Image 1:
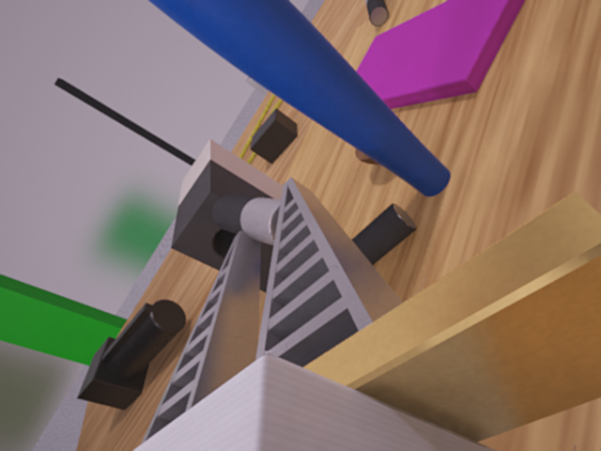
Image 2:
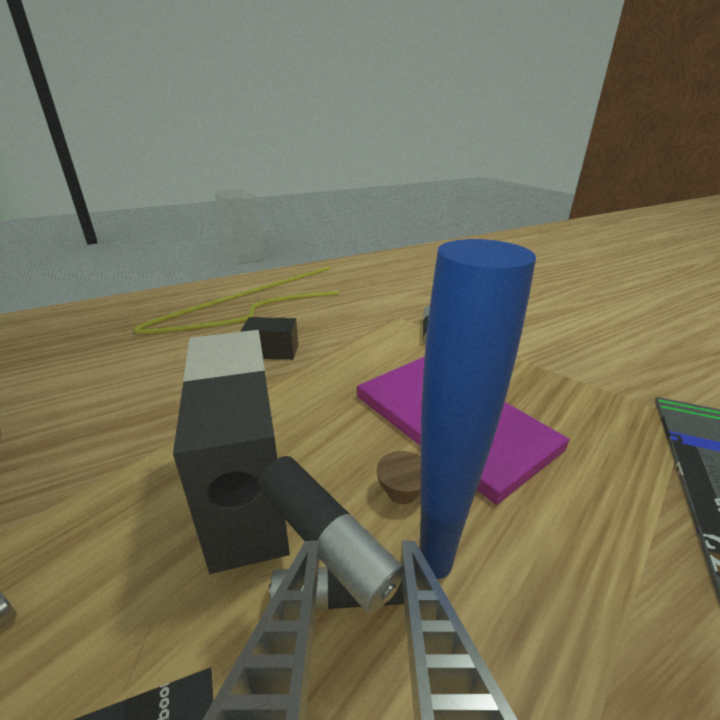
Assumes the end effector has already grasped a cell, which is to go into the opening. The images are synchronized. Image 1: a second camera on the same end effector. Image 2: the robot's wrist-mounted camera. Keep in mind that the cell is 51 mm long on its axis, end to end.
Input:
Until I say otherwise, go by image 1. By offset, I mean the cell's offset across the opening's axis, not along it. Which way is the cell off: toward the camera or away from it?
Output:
Toward the camera, 19.0 mm.
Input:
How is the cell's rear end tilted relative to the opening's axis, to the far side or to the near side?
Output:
Near side
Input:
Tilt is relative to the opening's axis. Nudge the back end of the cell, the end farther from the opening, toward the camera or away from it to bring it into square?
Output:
Away from it
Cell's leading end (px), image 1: (229, 212)
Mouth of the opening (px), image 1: (232, 243)
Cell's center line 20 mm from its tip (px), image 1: (249, 216)
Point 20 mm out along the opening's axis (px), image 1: (235, 269)
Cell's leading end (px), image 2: (276, 473)
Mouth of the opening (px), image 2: (234, 491)
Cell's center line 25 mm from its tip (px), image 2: (325, 525)
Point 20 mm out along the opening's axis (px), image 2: (235, 540)
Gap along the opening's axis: 7.5 mm
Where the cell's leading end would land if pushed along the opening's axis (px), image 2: (274, 457)
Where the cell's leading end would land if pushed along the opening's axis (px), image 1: (228, 204)
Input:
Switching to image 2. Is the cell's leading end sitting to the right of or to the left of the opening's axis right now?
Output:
Right
